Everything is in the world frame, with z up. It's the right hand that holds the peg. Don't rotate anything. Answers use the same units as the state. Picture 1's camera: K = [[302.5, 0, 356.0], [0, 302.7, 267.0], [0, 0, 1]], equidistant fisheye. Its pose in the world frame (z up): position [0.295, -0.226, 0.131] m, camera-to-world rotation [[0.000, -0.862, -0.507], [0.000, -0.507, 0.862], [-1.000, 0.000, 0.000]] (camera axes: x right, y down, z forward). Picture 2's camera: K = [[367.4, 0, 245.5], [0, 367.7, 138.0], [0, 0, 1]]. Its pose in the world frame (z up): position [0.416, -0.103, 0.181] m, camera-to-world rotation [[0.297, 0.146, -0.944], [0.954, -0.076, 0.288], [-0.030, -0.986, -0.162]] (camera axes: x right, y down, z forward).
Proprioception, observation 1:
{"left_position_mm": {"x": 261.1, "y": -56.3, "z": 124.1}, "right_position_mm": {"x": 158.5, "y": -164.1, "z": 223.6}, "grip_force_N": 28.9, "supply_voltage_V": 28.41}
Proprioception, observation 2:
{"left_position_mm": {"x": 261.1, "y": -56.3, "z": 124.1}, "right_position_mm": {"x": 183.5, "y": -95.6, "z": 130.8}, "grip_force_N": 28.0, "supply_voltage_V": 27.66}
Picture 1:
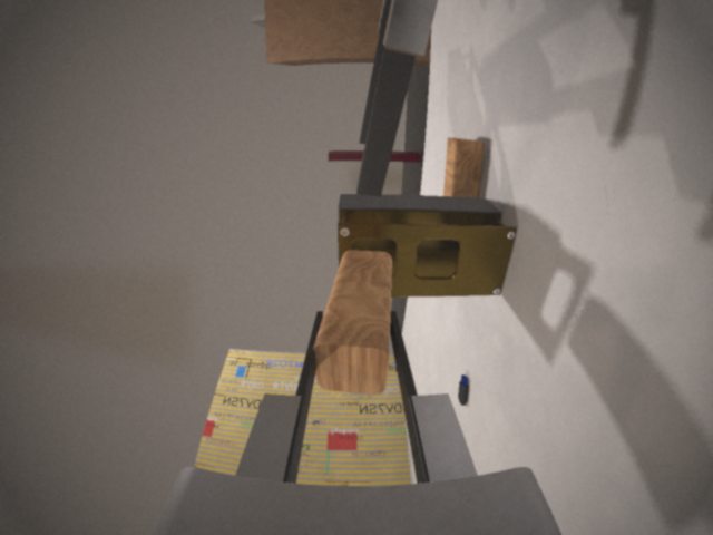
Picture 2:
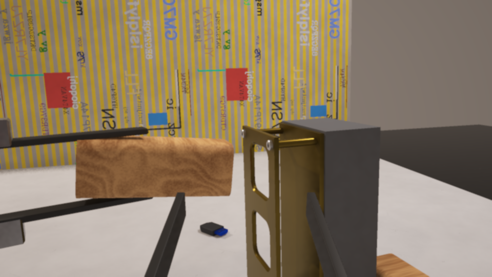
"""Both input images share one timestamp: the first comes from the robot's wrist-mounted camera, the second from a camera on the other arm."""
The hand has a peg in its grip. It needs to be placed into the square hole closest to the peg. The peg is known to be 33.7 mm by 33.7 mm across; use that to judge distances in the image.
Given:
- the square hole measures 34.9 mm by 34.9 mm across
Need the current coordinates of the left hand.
{"x": 261.1, "y": -56.3, "z": 124.1}
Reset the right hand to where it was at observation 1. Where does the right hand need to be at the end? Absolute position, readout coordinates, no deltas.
{"x": 158.5, "y": -164.1, "z": 223.6}
